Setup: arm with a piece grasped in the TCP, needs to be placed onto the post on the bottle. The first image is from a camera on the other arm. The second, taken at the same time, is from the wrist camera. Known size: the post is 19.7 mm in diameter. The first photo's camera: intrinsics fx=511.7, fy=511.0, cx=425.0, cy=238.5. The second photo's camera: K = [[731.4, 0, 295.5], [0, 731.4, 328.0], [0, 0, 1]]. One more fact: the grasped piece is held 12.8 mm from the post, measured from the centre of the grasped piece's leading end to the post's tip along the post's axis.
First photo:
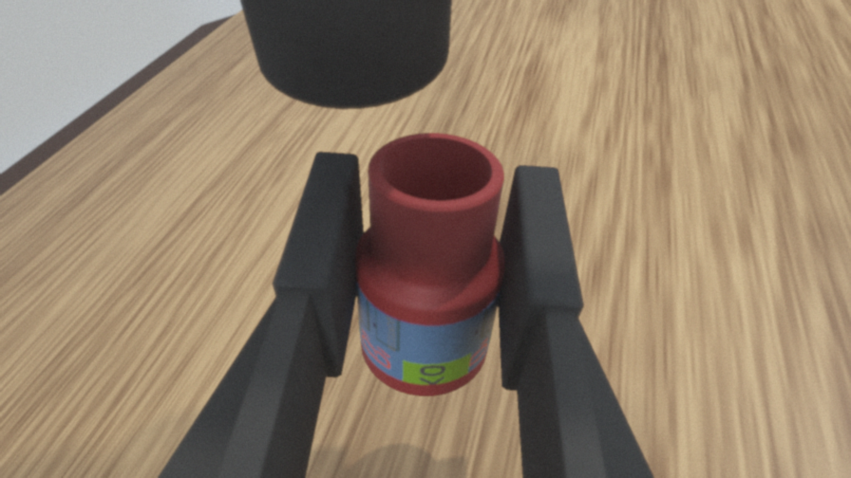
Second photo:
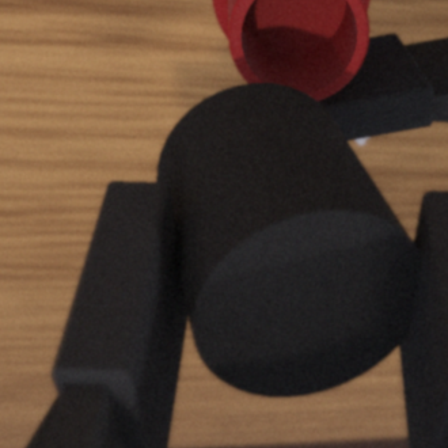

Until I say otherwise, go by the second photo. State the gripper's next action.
Tilt the piece's back end 11 degrees to the left, pivoting on its leading end. Shift the piece 8.2 mm to the right and 12.9 mm nearer to the camera. Then guide it straight on.
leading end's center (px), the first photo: [354, 49]
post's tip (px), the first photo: [436, 166]
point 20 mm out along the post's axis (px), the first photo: [446, 24]
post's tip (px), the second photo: [299, 38]
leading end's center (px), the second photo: [252, 174]
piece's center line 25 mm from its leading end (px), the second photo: [301, 287]
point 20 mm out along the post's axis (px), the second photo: [310, 105]
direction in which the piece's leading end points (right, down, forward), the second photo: [-0.26, -0.66, 0.71]
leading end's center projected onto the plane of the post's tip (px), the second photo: [251, 129]
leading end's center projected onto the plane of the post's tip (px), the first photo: [358, 130]
